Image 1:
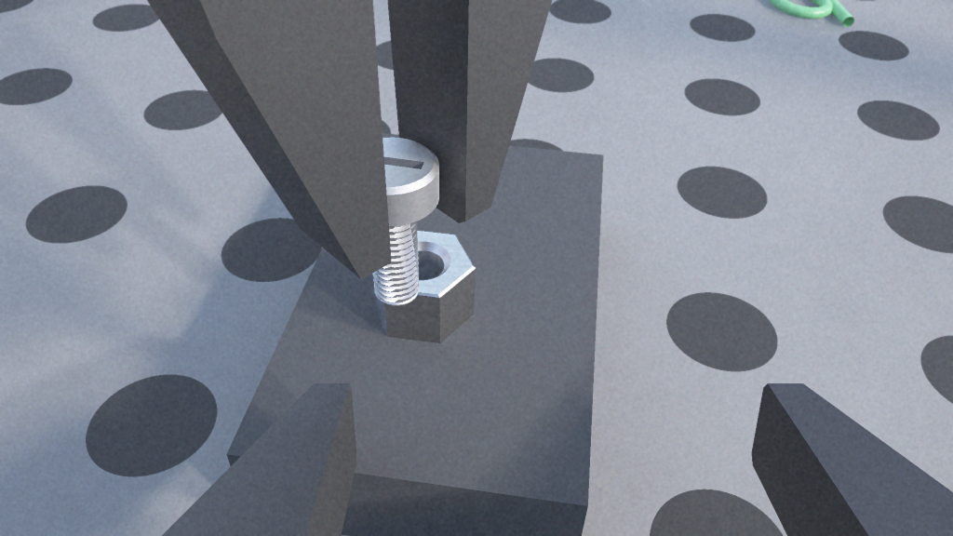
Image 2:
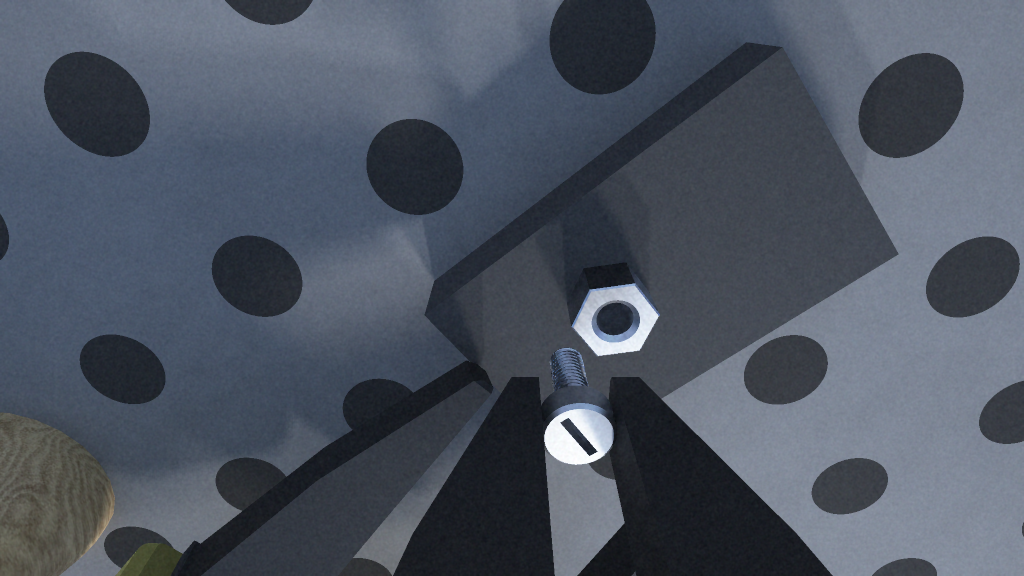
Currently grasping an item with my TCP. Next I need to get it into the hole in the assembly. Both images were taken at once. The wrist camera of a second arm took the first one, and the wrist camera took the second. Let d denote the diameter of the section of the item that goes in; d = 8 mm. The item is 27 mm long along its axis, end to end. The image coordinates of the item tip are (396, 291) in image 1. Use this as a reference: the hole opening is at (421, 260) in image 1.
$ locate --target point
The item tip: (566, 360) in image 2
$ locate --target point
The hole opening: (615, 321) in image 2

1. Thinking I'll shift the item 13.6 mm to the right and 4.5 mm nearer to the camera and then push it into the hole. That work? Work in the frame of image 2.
Yes. It's already straight, so go ahead.
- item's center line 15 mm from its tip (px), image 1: (393, 225)
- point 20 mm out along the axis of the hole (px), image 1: (418, 175)
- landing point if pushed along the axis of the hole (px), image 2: (564, 350)
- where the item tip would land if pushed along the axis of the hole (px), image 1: (398, 310)
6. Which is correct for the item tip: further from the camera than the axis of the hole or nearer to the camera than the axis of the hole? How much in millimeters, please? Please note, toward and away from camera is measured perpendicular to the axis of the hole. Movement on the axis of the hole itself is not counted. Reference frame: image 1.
13.5 mm nearer
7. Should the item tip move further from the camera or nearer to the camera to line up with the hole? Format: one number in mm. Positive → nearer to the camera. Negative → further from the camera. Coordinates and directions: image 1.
-13.5
